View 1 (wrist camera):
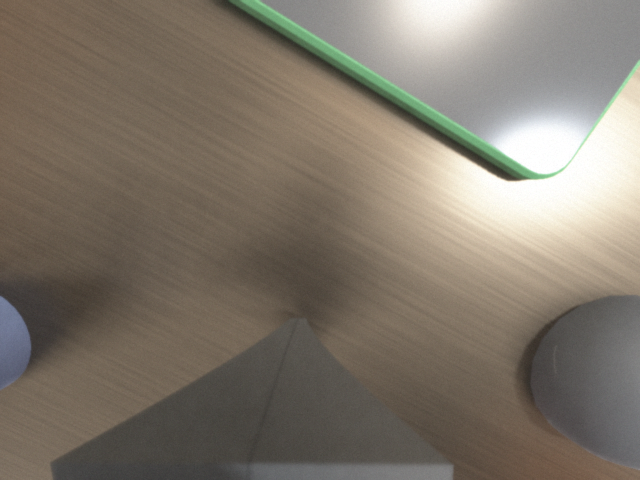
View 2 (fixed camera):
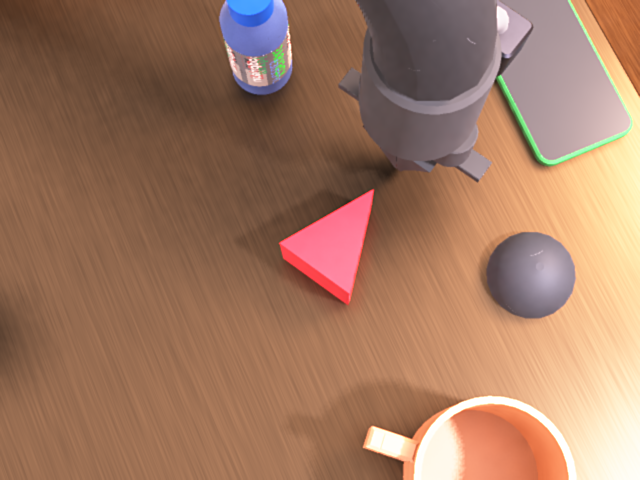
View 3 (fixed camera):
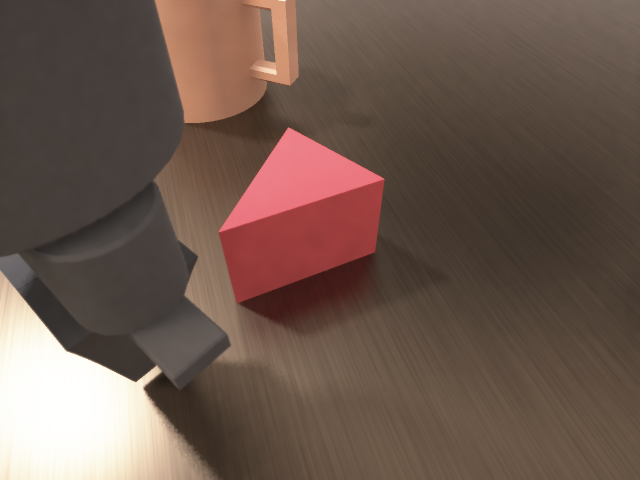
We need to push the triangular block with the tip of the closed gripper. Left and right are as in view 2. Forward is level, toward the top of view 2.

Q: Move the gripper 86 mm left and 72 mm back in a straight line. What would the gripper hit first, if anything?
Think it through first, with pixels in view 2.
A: Path of the gripper's tip: (405, 159) to (277, 263)
Height above the table: 6 mm to 6 mm
After 27 mm, a finger hits the triangular block at (373, 190).
Answer: The triangular block
